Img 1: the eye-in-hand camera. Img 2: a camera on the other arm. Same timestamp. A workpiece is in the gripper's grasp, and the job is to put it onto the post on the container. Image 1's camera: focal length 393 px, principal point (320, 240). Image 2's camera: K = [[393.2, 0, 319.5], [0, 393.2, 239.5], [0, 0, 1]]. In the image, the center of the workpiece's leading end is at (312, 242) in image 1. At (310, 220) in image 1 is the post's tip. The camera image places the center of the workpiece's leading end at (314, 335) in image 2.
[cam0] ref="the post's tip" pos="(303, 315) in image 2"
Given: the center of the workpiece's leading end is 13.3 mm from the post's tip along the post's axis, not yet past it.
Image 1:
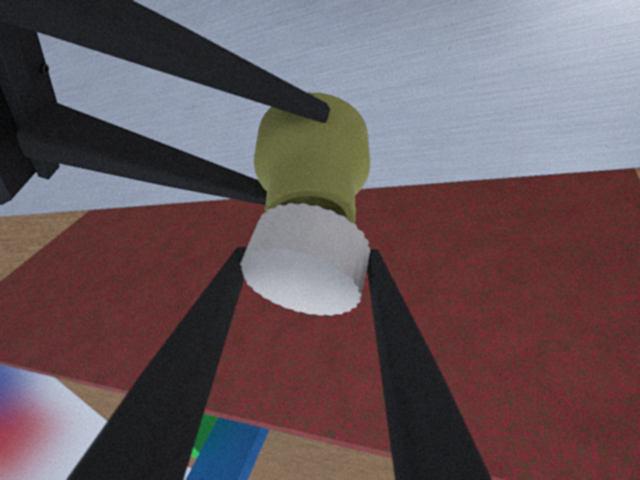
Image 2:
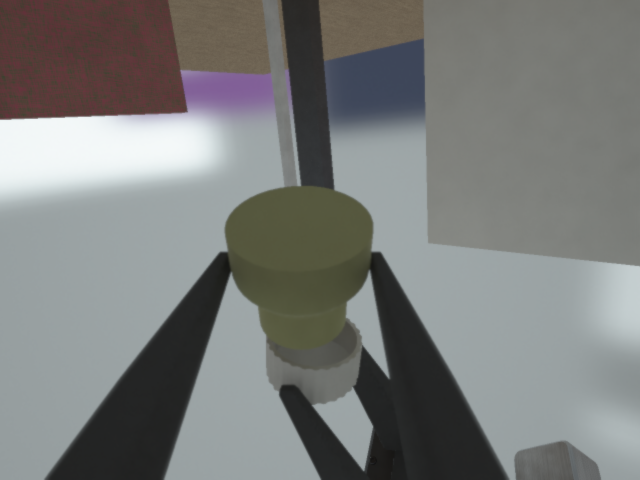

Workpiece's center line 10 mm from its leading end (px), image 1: (305, 265)
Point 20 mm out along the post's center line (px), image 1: (308, 264)
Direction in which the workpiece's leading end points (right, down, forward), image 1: [0.24, -0.79, 0.56]
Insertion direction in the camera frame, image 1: [0.02, -0.82, 0.58]
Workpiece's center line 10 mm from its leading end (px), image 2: (313, 353)
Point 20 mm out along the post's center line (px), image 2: (304, 345)
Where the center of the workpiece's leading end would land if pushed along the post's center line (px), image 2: (314, 314)
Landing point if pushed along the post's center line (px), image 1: (313, 213)
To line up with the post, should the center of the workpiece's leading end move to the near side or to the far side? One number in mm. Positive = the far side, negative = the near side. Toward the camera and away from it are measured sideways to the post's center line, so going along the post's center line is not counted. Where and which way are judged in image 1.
+4.4
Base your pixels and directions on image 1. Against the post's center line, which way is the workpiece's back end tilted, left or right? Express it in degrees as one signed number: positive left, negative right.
+13
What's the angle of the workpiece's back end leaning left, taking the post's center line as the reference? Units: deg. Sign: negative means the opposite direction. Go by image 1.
+13
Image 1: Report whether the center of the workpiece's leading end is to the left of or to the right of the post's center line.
Right
